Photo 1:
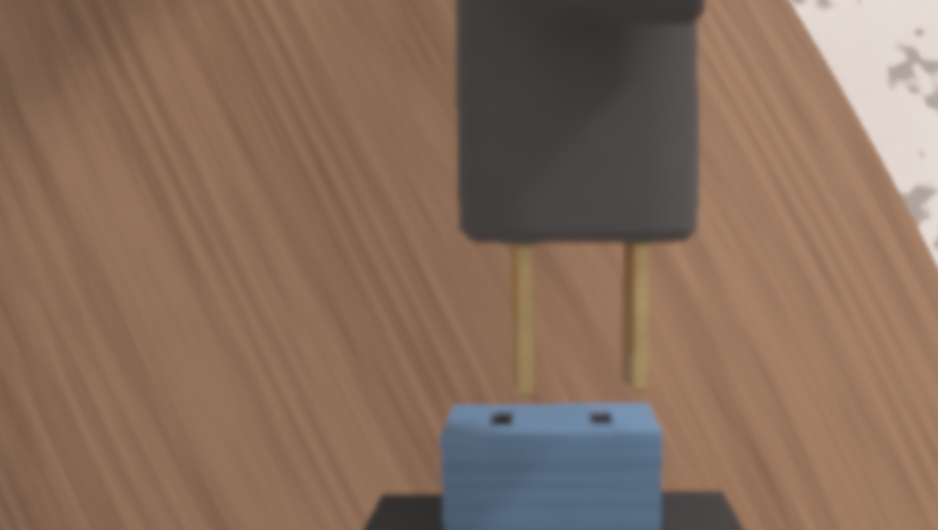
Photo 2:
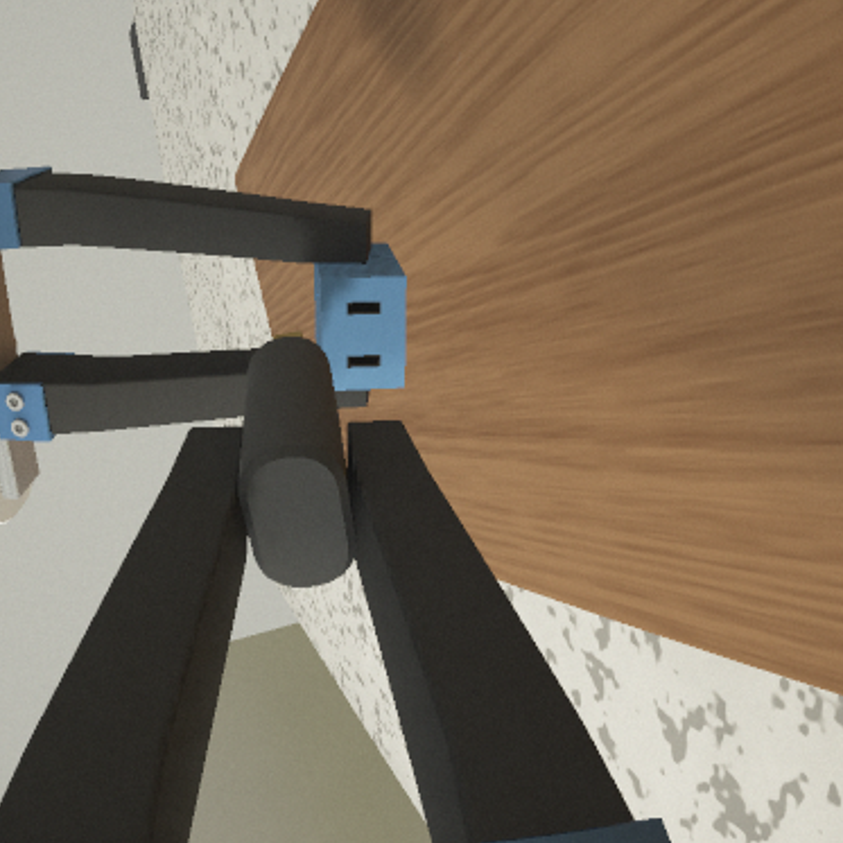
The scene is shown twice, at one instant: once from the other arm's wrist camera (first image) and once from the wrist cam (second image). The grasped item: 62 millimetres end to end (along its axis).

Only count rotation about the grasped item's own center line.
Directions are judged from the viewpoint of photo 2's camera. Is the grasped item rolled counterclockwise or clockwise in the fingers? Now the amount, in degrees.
Counterclockwise, 8°
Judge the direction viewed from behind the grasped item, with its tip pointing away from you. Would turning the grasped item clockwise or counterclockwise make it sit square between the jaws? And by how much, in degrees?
Clockwise, 8°
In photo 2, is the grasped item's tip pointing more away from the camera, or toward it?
Away
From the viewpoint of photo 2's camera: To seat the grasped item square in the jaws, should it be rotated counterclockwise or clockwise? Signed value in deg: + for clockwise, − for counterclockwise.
8
